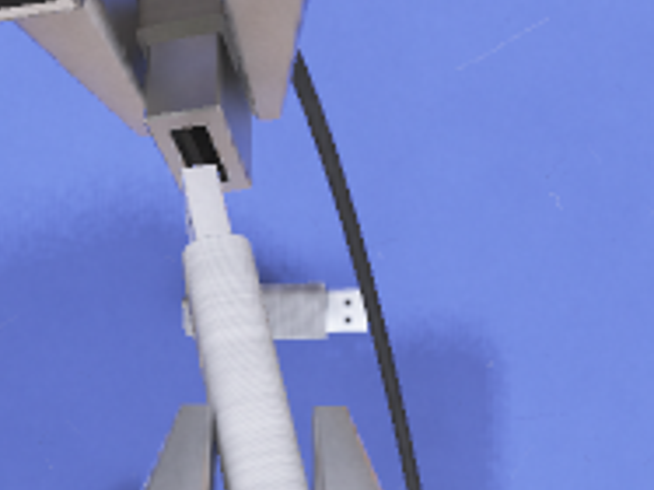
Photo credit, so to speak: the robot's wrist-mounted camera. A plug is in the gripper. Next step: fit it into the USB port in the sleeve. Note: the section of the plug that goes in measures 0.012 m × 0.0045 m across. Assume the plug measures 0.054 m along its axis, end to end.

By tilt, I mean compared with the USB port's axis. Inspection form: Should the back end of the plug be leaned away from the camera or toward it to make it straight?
The back end should be leaned 3° away from the camera.
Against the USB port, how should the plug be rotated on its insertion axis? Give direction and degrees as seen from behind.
Anticlockwise 14°
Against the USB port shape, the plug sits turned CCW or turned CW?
CW
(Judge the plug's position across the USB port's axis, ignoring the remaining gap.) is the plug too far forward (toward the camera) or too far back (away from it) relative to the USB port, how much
too far forward, 7 mm
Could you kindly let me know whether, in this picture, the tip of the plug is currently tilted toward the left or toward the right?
The tip is tilted toward the left.
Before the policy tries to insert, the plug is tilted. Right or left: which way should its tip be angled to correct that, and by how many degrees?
Right, 11 degrees
